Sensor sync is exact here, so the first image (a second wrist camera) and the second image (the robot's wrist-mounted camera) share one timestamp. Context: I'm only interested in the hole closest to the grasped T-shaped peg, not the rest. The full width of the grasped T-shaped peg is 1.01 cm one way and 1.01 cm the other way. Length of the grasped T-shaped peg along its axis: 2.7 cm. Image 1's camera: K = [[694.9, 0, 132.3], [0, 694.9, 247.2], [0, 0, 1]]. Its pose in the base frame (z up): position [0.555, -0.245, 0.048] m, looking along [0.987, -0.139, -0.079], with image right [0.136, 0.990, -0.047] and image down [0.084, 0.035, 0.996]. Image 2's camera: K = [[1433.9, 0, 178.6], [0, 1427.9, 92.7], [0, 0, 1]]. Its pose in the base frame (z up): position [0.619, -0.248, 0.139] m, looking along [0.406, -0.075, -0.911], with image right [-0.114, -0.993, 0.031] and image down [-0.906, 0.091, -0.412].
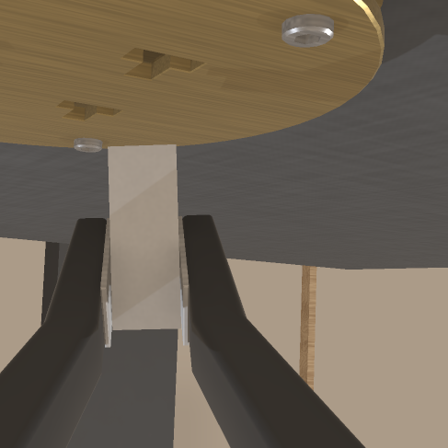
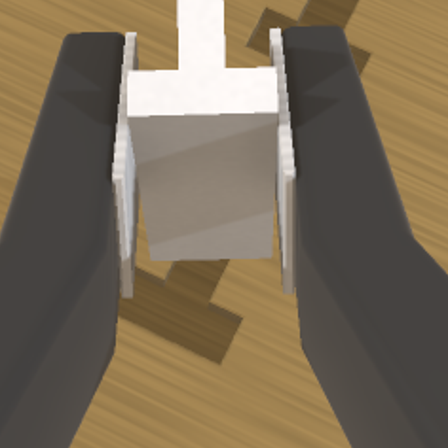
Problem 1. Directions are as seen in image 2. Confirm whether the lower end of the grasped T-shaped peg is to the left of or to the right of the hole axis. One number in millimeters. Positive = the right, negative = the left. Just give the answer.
1
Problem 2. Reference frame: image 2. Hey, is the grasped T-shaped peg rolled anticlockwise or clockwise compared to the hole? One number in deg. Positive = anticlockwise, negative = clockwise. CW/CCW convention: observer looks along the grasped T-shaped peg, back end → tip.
27
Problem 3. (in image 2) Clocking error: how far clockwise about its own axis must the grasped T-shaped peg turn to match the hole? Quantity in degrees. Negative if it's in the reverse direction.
27
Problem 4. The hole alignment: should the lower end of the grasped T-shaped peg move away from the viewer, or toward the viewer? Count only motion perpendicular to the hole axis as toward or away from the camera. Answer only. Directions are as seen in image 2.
Toward
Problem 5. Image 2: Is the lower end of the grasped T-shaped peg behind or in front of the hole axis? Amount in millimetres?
Behind, 3 mm
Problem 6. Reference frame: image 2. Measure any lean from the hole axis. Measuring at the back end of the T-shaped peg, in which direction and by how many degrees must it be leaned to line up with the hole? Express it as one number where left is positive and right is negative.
-5°
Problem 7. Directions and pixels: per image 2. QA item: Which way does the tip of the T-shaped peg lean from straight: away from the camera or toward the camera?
The tip leans 3° toward the camera.
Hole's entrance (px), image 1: (153, 67)
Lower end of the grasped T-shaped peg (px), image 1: (142, 151)
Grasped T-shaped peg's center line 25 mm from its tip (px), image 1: (146, 313)
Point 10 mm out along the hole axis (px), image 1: (150, 132)
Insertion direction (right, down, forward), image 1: [0.05, -1.00, 0.08]
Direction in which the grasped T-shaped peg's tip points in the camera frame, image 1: [-0.03, -1.00, 0.02]
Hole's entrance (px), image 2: (190, 281)
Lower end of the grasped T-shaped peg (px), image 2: (210, 204)
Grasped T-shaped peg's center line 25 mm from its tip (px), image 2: (202, 62)
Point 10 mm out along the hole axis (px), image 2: (195, 247)
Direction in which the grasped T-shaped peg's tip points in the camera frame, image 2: [0.04, 0.46, 0.89]
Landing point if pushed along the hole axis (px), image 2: (203, 248)
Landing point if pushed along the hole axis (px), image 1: (146, 74)
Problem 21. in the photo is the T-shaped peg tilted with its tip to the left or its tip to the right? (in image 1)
left
